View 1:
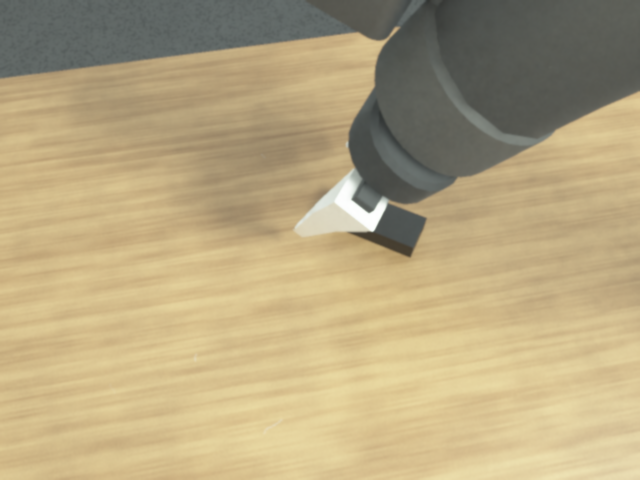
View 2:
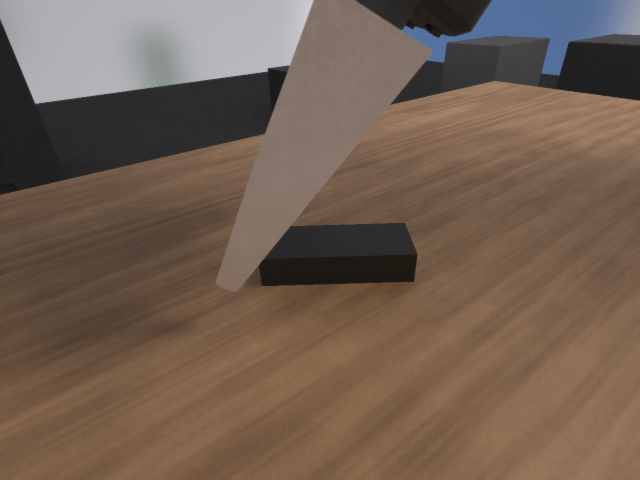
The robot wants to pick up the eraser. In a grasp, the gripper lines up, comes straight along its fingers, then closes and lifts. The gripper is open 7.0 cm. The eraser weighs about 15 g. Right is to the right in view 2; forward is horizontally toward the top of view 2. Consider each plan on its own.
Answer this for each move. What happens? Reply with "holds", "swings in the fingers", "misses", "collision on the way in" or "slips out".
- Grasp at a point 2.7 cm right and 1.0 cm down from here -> holds
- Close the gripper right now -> misses
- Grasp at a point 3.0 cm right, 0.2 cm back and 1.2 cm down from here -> holds
